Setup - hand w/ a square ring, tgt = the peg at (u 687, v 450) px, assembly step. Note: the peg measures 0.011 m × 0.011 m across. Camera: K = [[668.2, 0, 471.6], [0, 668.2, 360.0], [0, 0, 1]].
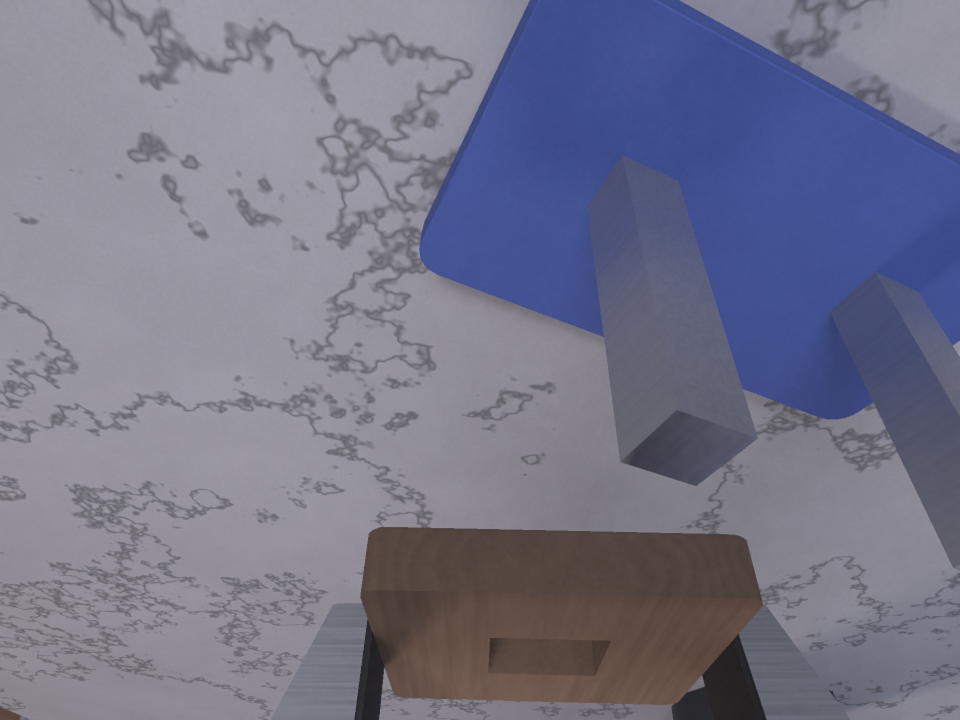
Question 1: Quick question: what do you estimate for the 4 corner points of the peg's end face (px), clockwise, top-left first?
(620,462), (676,409), (758,438), (696,486)
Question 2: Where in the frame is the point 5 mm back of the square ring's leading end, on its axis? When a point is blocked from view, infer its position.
(545,644)
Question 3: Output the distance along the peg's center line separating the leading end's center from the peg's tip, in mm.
12.6 mm
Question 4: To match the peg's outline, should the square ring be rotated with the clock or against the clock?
with
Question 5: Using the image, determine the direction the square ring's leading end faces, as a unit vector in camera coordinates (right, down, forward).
[0.03, -0.76, 0.65]
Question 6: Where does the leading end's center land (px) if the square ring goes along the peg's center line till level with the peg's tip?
(540,508)
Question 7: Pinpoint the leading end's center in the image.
(543,601)
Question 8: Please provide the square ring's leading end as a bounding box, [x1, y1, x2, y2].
[366, 524, 751, 654]
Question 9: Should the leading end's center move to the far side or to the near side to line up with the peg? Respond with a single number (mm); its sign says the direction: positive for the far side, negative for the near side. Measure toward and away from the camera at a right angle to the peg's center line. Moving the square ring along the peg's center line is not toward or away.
-10.2
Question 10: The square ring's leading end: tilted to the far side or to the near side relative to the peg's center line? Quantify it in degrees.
near side, 3 degrees
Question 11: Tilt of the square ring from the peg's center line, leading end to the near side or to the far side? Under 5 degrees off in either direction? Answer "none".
none
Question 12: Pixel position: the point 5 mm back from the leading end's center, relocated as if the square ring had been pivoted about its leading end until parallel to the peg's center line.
(544,644)
